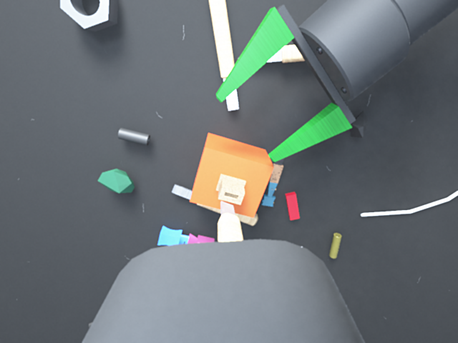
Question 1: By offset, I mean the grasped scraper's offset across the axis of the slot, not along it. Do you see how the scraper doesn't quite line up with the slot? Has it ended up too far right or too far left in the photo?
It's ended up too far left.
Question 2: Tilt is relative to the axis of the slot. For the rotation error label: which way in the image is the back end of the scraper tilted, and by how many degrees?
Right, 2°
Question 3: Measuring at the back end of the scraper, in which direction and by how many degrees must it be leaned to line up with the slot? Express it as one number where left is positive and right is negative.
+2°
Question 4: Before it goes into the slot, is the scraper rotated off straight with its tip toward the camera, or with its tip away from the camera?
It's rotated with its tip away from the camera.
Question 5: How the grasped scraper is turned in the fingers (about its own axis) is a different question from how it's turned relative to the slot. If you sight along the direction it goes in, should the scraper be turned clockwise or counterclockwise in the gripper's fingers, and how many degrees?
Counterclockwise, 28 degrees
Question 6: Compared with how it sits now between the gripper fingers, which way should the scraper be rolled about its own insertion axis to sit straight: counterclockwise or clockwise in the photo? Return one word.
counterclockwise
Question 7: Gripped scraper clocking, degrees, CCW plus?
-28°
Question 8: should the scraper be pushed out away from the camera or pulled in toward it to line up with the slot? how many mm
pulled in toward the camera, 1.6 mm
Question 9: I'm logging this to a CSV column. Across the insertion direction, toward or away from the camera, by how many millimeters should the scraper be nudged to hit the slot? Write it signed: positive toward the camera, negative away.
1.6
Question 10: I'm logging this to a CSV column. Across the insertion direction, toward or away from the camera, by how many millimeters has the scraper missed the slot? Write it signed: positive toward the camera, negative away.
-1.6
